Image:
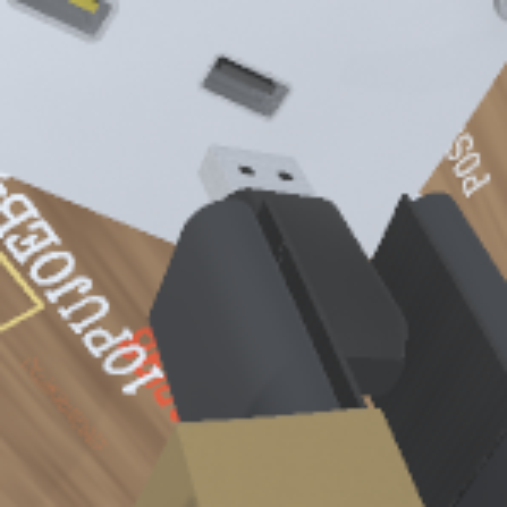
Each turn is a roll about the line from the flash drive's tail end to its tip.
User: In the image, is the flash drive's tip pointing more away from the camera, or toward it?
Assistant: Away

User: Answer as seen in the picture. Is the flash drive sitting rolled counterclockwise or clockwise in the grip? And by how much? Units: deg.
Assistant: 7° clockwise
